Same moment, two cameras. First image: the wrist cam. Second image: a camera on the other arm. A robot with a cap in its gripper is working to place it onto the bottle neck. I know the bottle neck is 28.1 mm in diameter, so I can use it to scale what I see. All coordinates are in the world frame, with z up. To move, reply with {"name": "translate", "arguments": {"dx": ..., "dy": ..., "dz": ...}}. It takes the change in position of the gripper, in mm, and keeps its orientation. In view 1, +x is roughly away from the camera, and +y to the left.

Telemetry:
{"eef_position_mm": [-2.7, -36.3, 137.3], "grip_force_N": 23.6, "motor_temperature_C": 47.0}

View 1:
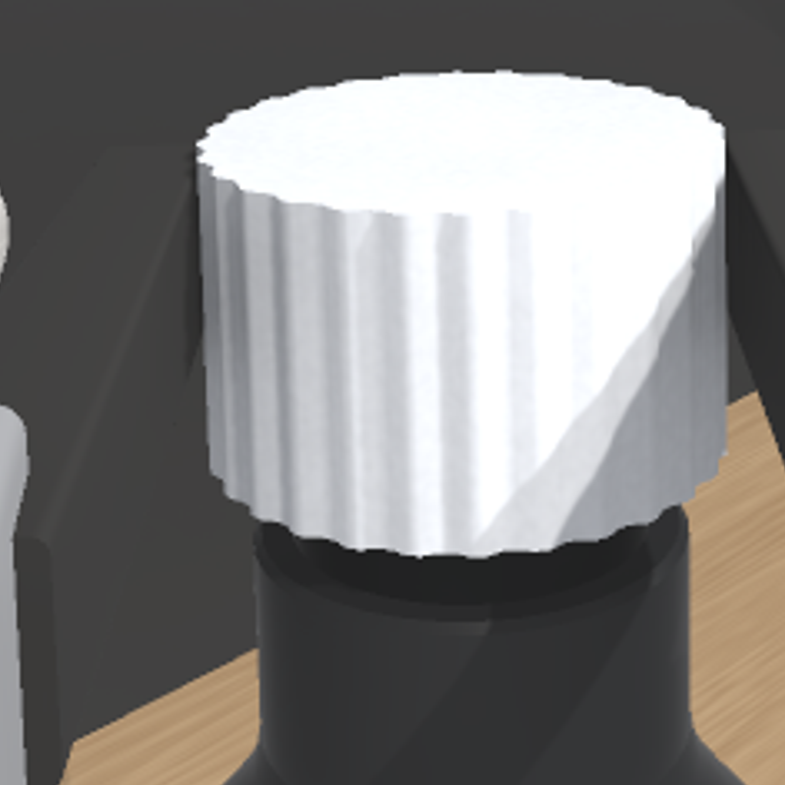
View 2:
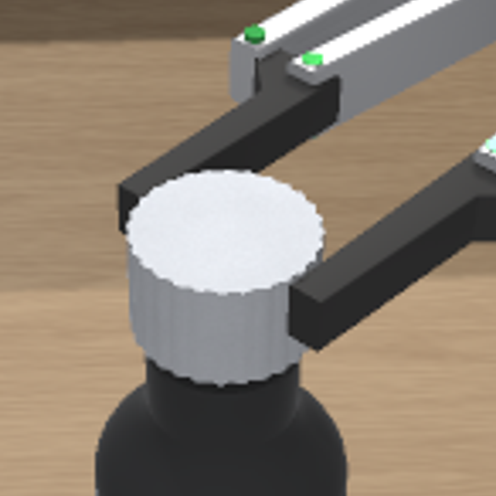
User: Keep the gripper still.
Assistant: {"name": "translate", "arguments": {"dx": 0.0, "dy": 0.0, "dz": 0.0}}
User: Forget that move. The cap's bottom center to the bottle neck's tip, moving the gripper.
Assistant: {"name": "translate", "arguments": {"dx": -0.1, "dy": -0.1, "dz": -5.4}}
